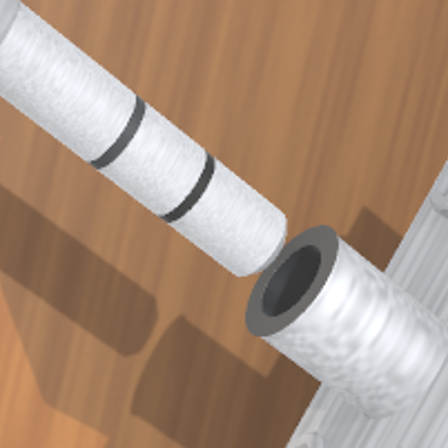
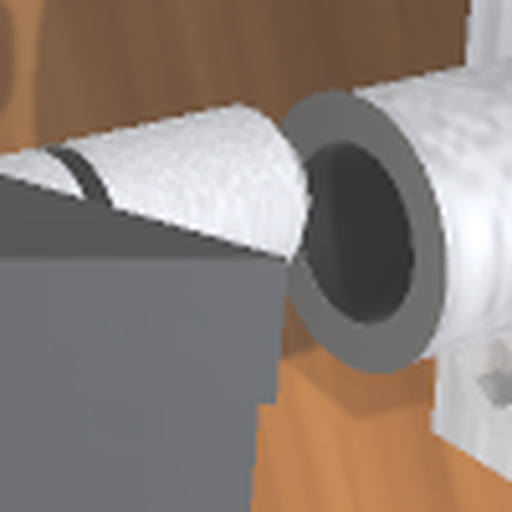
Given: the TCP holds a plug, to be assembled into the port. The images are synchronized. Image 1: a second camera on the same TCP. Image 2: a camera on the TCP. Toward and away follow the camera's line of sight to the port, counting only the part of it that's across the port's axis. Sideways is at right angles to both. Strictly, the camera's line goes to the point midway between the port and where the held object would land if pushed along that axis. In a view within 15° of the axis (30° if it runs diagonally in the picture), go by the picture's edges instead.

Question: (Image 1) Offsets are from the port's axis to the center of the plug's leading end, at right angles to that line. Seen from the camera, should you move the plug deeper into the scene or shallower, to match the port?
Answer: Shallower

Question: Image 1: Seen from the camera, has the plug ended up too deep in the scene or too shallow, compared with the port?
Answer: Too deep

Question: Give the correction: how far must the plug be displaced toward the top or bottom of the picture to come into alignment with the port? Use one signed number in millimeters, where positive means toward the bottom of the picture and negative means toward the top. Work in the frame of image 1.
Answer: +0.8 mm

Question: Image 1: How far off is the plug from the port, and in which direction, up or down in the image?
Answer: 0.8 mm up

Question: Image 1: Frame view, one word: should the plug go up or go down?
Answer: down
